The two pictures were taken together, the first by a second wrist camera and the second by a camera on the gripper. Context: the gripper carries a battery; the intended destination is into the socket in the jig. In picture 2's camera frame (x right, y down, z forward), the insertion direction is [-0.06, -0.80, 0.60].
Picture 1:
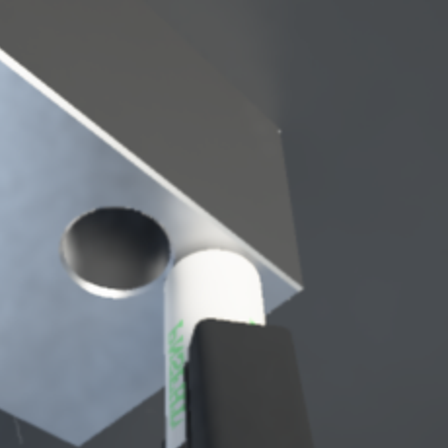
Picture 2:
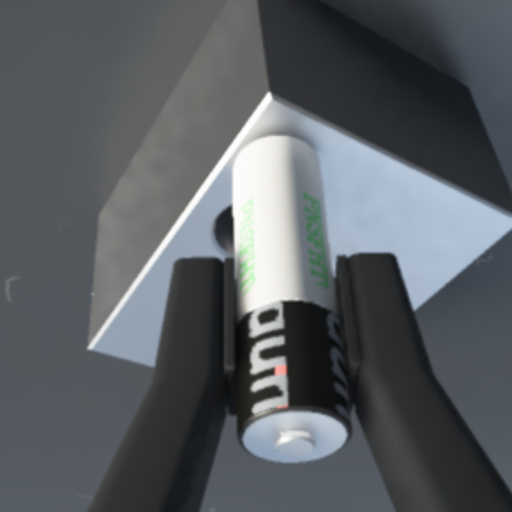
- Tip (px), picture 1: [211, 287]
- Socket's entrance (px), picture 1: [117, 254]
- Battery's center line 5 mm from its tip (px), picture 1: [213, 310]
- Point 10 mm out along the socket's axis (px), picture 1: [115, 304]
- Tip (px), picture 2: [277, 169]
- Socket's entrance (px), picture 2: [256, 232]
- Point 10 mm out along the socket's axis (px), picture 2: [260, 273]
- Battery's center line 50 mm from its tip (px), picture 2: [294, 438]
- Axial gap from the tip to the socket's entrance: 0.4 mm
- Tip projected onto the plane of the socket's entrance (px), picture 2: [277, 167]
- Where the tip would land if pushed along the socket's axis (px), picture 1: [211, 285]
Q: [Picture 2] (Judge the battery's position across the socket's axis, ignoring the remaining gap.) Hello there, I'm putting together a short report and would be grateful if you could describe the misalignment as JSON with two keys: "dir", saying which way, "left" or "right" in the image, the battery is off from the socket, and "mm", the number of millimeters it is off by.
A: {"dir": "right", "mm": 4.8}
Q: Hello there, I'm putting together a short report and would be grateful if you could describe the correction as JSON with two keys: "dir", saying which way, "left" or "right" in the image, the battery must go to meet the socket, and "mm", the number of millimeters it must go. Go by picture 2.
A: {"dir": "left", "mm": 4.8}
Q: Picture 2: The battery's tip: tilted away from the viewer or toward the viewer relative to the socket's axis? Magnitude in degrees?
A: 0°
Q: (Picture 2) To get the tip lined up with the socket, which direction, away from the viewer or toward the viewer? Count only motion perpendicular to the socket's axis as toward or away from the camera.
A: Away
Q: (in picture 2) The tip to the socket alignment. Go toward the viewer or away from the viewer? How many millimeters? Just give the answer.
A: Away, 14.3 mm
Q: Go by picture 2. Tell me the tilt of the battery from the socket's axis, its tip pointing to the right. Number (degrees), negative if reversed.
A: 3
